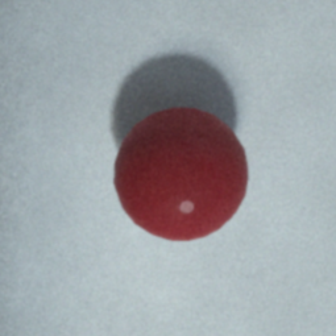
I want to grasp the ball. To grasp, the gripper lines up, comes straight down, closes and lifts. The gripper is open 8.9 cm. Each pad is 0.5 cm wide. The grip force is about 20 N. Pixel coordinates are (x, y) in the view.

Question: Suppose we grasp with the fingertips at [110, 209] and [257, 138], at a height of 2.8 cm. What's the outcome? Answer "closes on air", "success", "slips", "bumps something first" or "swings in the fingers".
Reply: success
